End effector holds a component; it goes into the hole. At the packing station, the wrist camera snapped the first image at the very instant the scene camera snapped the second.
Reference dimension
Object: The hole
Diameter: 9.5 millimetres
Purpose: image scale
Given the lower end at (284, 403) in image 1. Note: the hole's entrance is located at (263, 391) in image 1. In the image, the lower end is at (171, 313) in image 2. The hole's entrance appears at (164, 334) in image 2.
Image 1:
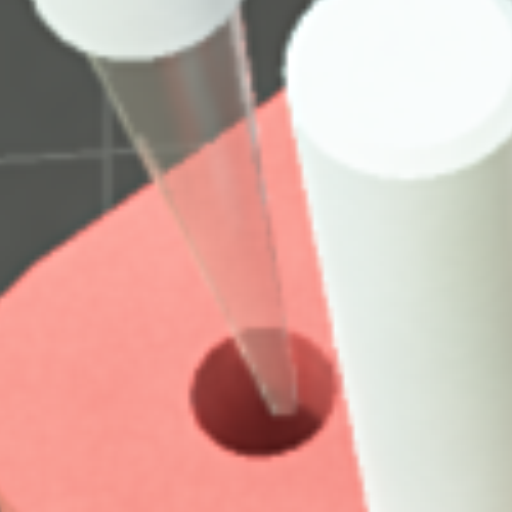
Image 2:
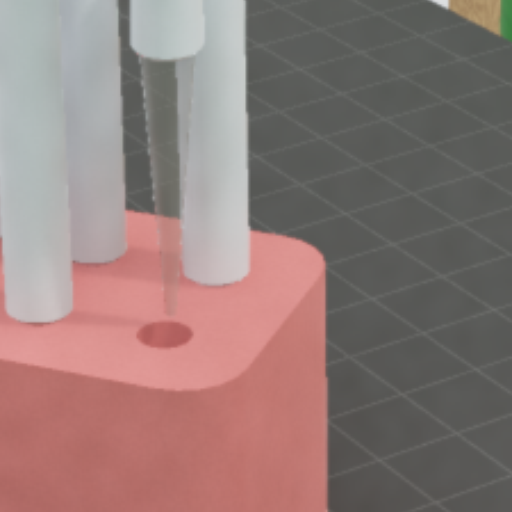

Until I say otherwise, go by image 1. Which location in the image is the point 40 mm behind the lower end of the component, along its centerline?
(175, 68)
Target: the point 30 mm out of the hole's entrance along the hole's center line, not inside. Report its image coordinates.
(206, 155)
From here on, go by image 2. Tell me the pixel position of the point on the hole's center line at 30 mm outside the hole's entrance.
(159, 172)
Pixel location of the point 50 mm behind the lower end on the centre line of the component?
(167, 43)
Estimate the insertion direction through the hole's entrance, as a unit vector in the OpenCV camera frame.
[0.06, 0.91, 0.41]
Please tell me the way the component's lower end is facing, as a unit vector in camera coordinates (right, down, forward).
[0.05, 0.89, 0.45]
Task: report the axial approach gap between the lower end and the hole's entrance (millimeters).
2.6 mm
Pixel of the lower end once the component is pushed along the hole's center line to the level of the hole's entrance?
(171, 327)
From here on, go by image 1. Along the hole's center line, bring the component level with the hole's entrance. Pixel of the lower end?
(288, 421)
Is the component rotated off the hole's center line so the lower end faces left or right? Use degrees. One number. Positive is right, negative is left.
2
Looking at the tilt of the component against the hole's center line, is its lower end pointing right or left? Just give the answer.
right
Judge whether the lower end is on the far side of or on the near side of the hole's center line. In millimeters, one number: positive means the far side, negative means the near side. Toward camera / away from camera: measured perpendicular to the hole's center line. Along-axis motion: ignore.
-2.5
